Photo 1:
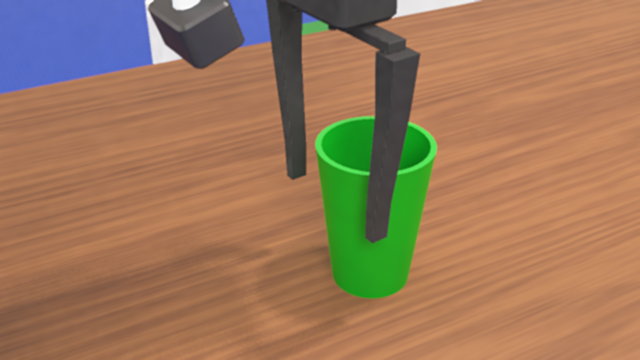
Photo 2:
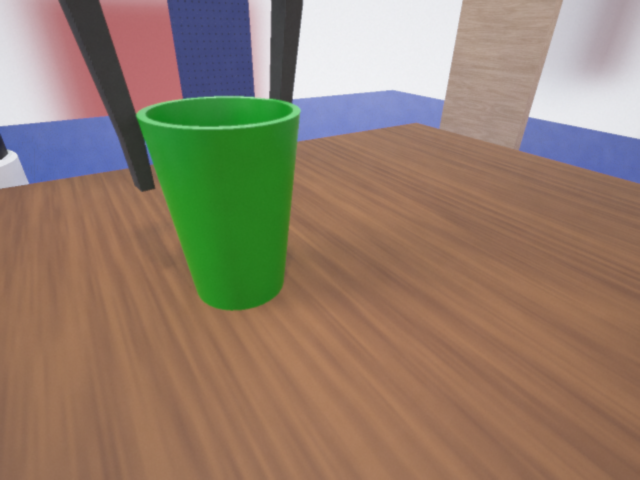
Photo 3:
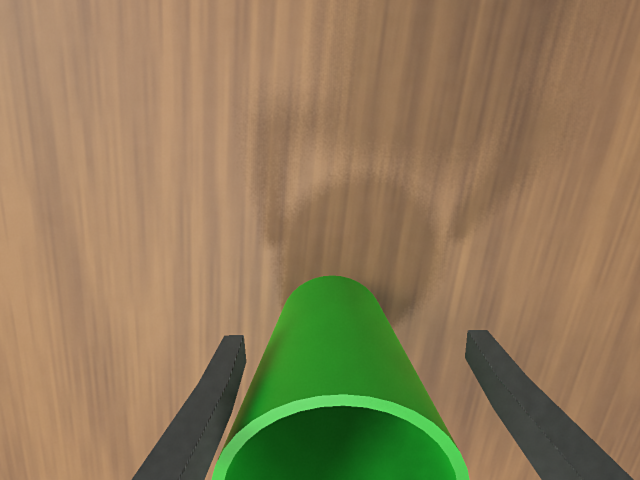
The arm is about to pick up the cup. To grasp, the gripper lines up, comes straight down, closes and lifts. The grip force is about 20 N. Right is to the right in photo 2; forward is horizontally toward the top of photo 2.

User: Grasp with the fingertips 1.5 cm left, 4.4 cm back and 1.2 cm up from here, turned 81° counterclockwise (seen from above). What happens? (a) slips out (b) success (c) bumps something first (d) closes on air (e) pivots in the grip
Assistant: a
